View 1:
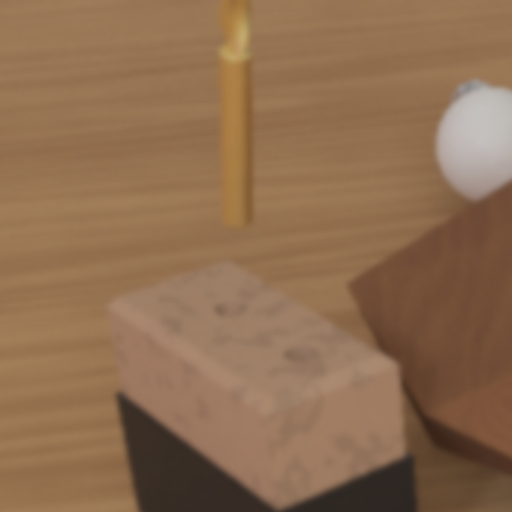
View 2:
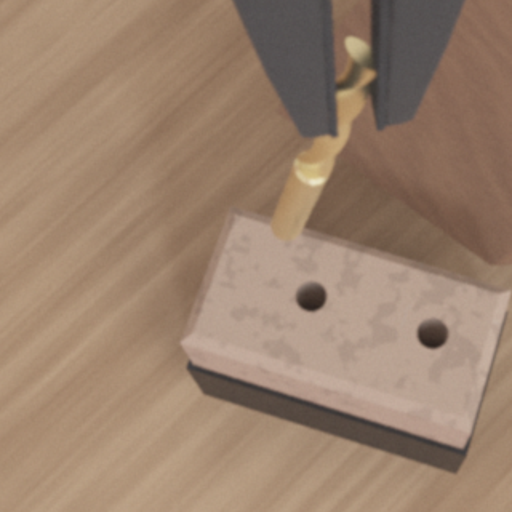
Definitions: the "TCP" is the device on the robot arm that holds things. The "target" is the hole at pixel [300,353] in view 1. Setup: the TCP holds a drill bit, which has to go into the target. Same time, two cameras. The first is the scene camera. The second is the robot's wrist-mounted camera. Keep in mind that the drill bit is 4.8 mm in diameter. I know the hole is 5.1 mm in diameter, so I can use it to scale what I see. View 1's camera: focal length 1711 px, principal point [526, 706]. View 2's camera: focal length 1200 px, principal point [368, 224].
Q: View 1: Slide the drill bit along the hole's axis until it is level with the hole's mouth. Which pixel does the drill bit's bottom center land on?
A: [246, 284]

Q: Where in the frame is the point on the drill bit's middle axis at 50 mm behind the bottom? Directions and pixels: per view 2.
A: [340, 104]

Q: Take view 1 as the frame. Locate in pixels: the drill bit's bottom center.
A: [238, 221]

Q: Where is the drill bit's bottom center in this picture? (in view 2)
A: [286, 226]

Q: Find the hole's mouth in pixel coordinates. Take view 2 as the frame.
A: [432, 333]

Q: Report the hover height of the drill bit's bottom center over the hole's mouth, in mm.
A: 11 mm

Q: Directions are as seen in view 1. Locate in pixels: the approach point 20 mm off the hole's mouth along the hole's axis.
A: [286, 228]

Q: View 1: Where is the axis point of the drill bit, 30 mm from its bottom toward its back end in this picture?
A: [235, 40]

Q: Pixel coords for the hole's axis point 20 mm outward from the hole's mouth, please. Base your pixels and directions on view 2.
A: [440, 299]

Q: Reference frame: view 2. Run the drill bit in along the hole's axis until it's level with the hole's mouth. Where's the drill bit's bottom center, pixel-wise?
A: [290, 248]

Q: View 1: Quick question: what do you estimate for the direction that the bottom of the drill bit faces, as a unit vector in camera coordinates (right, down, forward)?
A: [-0.11, 0.67, 0.73]

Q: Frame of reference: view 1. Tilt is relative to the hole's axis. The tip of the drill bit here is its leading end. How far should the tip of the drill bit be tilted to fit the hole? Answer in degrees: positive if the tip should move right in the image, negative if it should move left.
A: +6°

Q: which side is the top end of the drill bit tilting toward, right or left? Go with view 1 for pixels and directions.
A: right

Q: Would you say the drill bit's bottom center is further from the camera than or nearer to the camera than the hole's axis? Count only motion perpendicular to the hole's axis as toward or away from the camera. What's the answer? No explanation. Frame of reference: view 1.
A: Further

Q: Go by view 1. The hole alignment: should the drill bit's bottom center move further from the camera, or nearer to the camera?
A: Nearer

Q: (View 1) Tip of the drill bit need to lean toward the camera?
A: Yes
